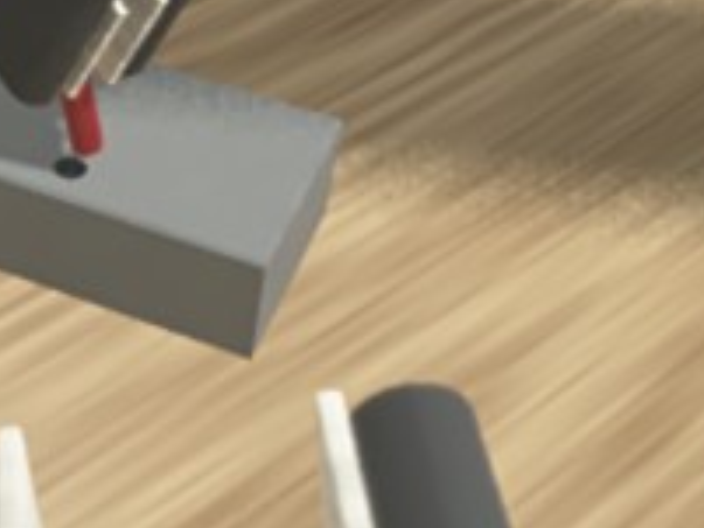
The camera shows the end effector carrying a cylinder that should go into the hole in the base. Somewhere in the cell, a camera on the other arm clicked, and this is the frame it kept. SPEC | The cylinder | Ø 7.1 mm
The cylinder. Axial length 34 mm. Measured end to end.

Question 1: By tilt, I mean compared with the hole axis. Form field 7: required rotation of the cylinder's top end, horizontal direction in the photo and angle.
Right, 10°
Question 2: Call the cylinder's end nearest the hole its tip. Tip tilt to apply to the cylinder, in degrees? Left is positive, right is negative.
+10°
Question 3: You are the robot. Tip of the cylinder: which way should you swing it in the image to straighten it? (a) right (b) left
b
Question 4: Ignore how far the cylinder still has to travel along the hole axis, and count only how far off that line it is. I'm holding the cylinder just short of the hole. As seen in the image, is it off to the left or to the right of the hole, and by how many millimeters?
To the right, 3.4 mm
